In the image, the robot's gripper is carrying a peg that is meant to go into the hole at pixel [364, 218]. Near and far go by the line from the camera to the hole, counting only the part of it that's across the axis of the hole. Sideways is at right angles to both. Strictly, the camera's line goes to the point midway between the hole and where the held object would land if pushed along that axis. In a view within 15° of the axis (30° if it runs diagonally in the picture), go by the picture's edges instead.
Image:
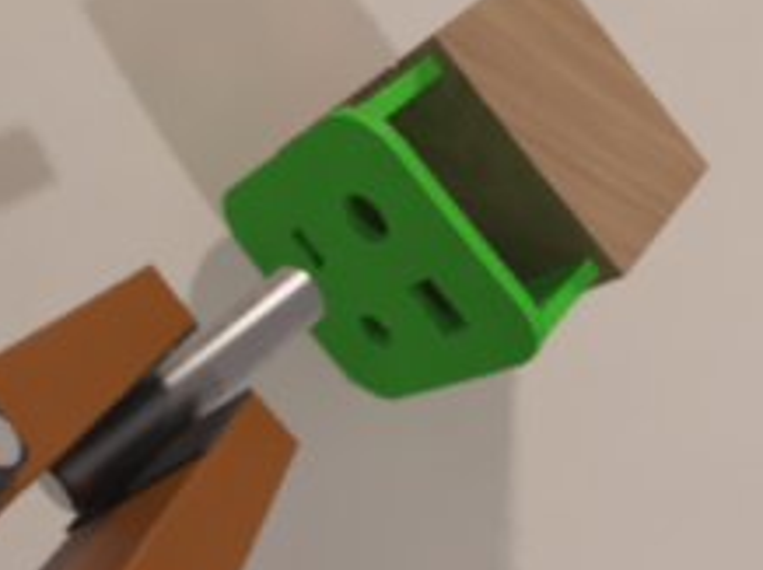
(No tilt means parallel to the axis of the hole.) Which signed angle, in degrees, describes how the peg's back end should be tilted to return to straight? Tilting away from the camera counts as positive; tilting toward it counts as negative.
+7.1°
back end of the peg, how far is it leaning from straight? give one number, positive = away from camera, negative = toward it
-7.1°
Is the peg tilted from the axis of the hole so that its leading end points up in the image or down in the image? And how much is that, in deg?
down, 2.0°
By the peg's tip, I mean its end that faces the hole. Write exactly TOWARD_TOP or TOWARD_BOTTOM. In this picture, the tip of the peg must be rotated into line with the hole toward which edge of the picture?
TOWARD_TOP
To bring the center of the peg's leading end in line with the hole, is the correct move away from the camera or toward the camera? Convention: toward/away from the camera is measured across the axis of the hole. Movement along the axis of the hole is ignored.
away
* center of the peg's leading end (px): (303,290)
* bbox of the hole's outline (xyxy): [341, 193, 388, 242]
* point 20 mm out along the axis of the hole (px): (273,297)
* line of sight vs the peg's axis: 55.3°
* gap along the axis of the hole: 20.0 mm
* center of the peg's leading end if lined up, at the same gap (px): (273,297)
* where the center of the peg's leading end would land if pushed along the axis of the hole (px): (396,207)
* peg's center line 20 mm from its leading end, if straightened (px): (196,383)
